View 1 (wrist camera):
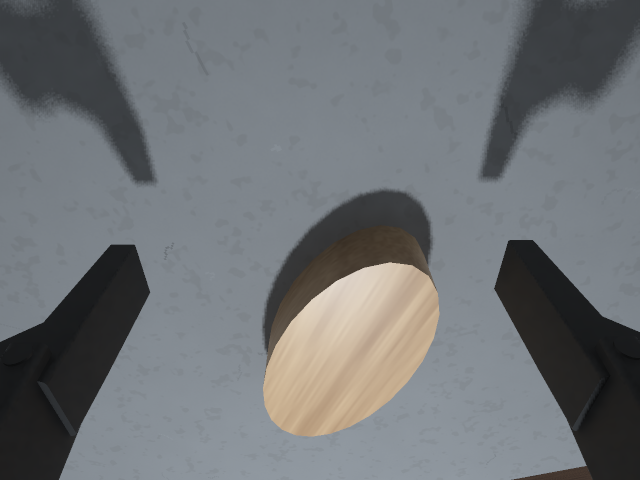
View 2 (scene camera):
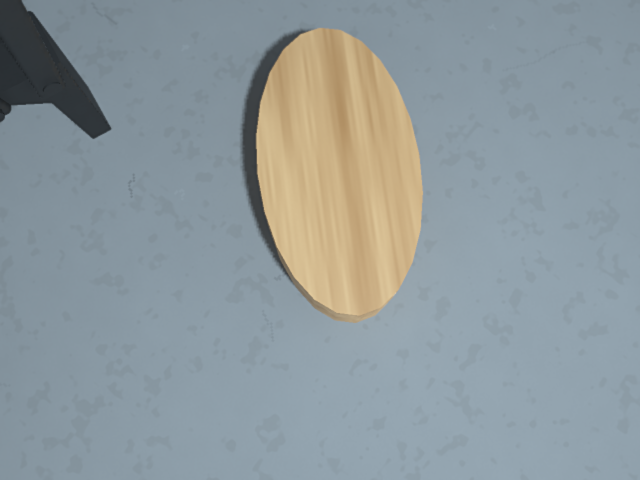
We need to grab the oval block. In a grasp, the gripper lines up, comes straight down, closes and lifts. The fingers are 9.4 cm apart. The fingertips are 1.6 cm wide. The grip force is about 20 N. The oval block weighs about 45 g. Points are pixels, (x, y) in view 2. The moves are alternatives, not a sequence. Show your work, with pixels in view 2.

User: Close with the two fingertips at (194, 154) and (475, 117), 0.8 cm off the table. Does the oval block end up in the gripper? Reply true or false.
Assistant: Way in: clear.
The fingers overlap it by 1.2 cm from their tips.
Width at the pads: 4.8 cm
Once gripped, the pads press on it about 5° from head-on.
Weight: about 45 g
Center of mass: (337, 174), 1.4 cm horizontally from the middle of where it's gripped
The pads can hold that.
Answer: true

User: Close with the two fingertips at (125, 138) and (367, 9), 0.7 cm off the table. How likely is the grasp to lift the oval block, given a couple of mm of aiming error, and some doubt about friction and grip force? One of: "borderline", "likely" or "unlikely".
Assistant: Way in: clear.
The fingers overlap it by 1.3 cm from their tips.
They only catch its edge, so the first finger pushes it aside.
Answer: unlikely
